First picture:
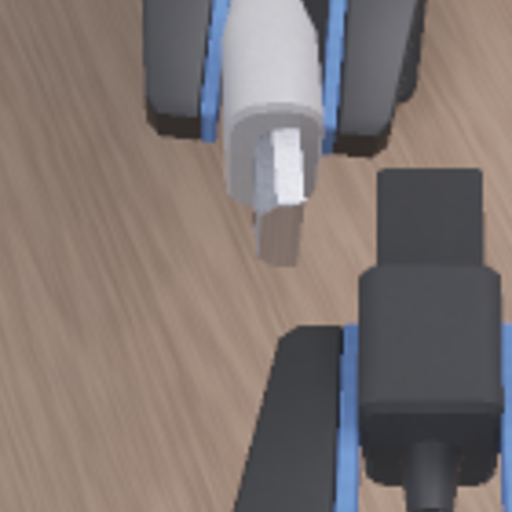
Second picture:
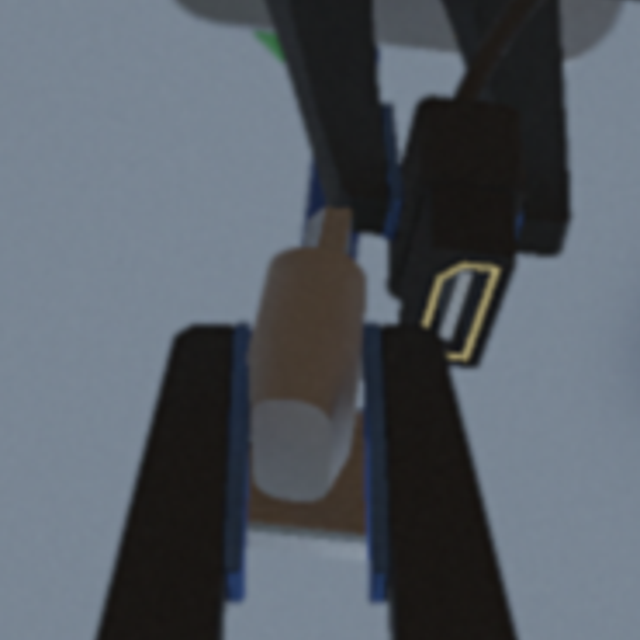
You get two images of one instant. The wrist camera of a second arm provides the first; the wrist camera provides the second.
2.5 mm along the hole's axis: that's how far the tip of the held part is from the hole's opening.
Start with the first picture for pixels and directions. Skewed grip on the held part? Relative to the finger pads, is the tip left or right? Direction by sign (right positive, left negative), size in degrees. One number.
+8
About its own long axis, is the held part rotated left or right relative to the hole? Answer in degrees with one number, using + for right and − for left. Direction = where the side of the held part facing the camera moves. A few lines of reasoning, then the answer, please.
Across its tip, its midline runs from (257, 238) to (301, 237)
Matched to the hole, that would run from (258, 239) to (301, 235)
So it's rolled about 8° right
=> +8
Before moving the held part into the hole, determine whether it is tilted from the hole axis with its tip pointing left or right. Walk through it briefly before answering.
Tip at (279, 237)
20 mm back along its center line: (267, 74)
If it were straight, that would be at (286, 73)
The difference has a component of 19.2 px left
At about 9.24 px/mm, that's 19.2 / 9.24 = 2.1 mm
Its rear end leans asin(2.1 / 20) = 6° that way, so its tip points right
=> Right
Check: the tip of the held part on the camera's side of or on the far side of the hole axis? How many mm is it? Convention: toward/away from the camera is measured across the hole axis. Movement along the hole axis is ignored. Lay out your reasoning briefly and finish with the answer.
Tip at (279, 237), hole at (430, 218)
Gap along the axis ≈ 2.5 mm
Pushed straight in, it lands at (278, 259)
Its miss has a component of 45.3 px away from the camera
Scale that way ≈ 4.55 px/mm
Offset = 45.3 / 4.55 = 10.0 mm
=> 10.0 mm to the far side
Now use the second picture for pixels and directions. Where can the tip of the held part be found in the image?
(329, 254)
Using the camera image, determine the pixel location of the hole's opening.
(455, 311)
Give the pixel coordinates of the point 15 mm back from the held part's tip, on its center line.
(308, 362)
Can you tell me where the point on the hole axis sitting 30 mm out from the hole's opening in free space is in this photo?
(462, 540)
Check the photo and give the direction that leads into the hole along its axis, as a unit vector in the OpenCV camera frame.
[0.05, -0.78, 0.63]
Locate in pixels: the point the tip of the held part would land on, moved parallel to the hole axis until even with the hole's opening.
(330, 238)
